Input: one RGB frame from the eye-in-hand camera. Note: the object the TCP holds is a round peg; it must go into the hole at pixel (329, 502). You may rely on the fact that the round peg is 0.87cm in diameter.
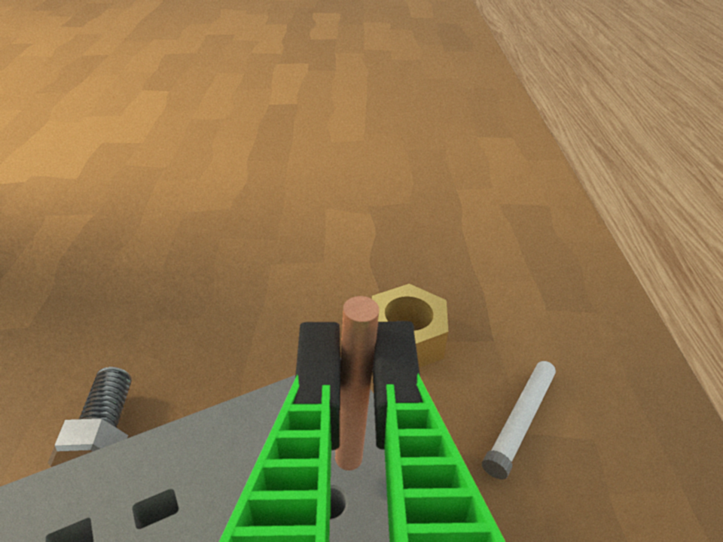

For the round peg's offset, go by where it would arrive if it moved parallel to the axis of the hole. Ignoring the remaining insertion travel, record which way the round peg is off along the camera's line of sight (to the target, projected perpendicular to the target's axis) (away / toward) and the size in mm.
Away, 9.7 mm

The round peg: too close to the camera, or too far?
Too far
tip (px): (348, 458)
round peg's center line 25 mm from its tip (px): (352, 411)
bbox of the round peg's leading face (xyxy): [335, 445, 362, 470]
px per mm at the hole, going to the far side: 3.1
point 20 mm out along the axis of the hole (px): (328, 469)
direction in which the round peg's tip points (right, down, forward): [-0.06, 0.76, 0.65]
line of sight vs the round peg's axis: 31 degrees

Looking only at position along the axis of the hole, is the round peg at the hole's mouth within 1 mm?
no
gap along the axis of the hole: 9.1 mm
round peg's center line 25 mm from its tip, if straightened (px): (348, 411)
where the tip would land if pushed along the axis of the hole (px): (348, 472)
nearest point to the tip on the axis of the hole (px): (329, 487)
